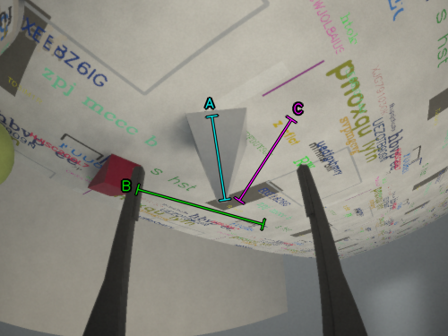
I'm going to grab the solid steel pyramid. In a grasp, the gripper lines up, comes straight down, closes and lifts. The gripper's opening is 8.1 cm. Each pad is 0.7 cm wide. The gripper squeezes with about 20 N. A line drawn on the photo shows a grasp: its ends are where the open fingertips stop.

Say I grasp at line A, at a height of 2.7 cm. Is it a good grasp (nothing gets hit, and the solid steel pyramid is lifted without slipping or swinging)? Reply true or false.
true
